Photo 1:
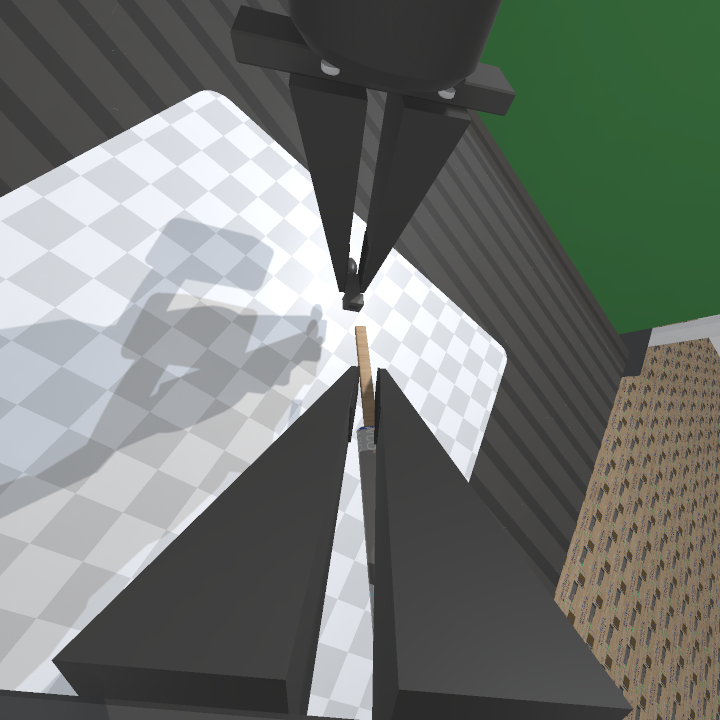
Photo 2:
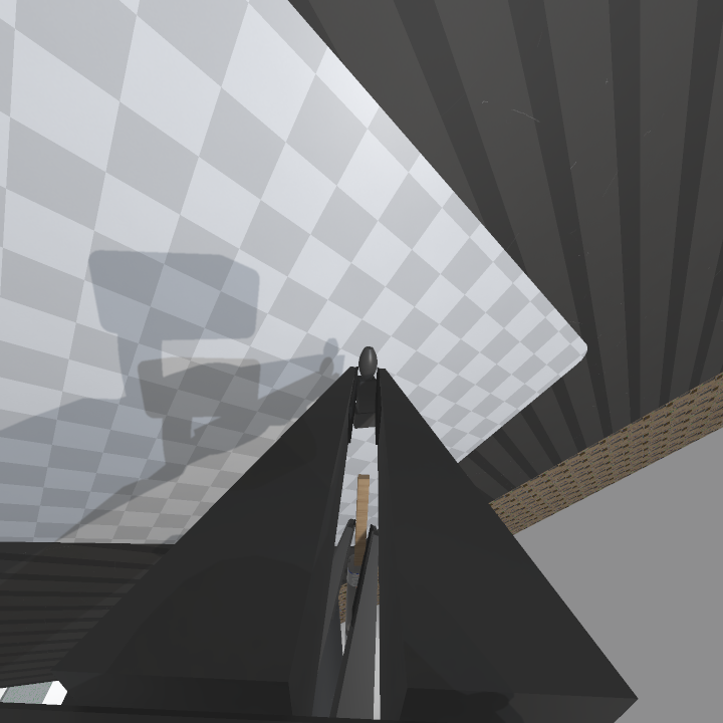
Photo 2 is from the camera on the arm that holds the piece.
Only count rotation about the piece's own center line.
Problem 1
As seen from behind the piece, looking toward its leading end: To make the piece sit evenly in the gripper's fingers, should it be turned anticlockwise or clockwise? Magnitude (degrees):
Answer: 14° clockwise
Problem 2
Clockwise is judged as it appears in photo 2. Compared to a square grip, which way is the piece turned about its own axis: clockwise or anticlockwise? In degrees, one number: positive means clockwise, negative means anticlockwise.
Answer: -14
